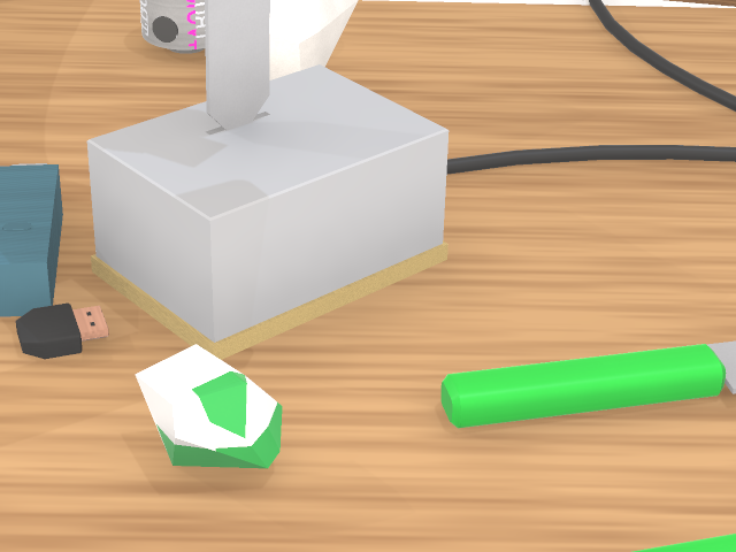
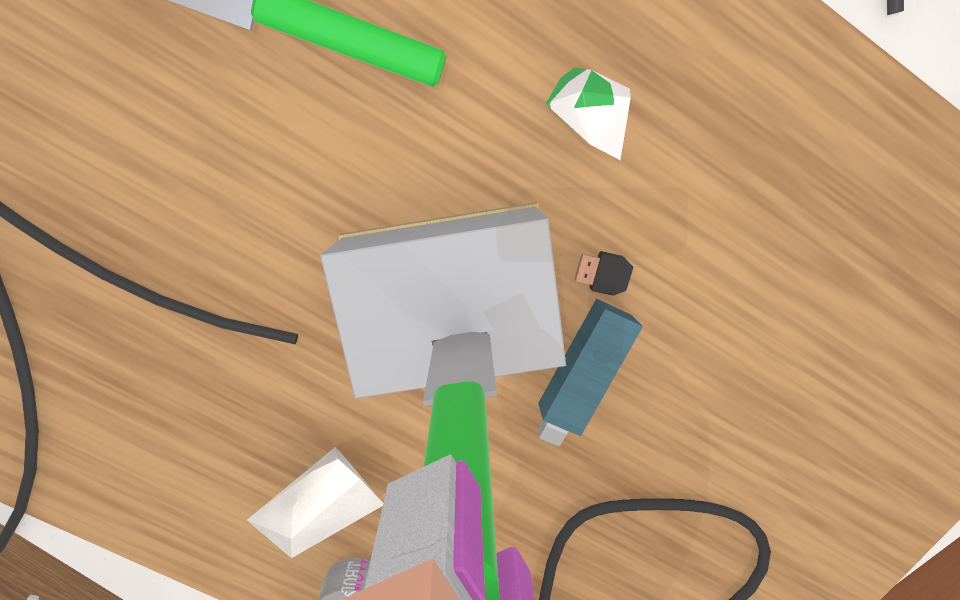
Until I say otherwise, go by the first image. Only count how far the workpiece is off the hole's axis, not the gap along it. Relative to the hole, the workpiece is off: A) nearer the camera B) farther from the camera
A
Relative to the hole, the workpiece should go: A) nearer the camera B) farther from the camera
B
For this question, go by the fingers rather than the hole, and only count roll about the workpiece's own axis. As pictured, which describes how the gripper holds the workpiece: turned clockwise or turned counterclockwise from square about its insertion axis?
It's held turned clockwise from square.
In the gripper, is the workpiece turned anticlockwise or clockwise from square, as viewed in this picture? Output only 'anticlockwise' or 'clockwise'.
clockwise
